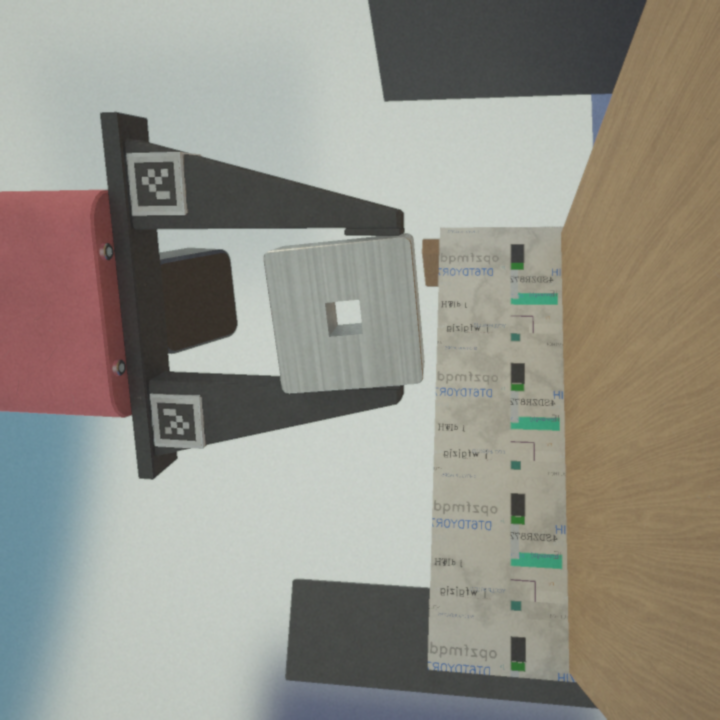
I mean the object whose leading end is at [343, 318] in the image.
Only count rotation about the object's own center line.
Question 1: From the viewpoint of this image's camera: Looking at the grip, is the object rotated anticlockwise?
yes

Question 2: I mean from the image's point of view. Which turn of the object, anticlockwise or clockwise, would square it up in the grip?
clockwise
